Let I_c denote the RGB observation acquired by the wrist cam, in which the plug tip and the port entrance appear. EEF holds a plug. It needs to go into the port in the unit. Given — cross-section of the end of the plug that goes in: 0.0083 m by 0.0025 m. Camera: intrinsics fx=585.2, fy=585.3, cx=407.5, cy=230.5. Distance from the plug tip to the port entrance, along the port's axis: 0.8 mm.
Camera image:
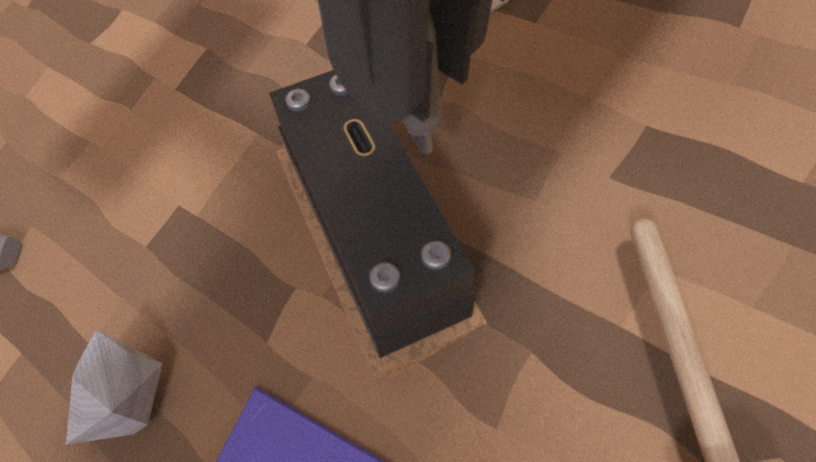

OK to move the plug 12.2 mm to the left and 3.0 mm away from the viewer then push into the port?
Not yet. Tilt the plug's tail end 3° to the right and 4° toward the viewer, pivoting on its tip. Then make that move, and guide it straight in.
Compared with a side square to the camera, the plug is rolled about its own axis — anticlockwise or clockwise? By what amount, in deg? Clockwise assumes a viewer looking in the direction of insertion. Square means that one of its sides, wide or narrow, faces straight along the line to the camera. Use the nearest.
anticlockwise, 20°
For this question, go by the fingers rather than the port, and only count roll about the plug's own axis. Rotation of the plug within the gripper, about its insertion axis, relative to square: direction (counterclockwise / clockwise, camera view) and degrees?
clockwise, 25°
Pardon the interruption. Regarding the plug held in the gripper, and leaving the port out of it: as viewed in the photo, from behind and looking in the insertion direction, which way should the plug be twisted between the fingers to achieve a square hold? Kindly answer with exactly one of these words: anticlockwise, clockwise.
anticlockwise
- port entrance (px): (359,137)
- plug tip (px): (420,140)
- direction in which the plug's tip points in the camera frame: [0.10, 0.55, 0.83]
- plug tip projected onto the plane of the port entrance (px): (420,142)
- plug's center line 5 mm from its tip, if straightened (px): (419,124)
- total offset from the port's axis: 12.6 mm
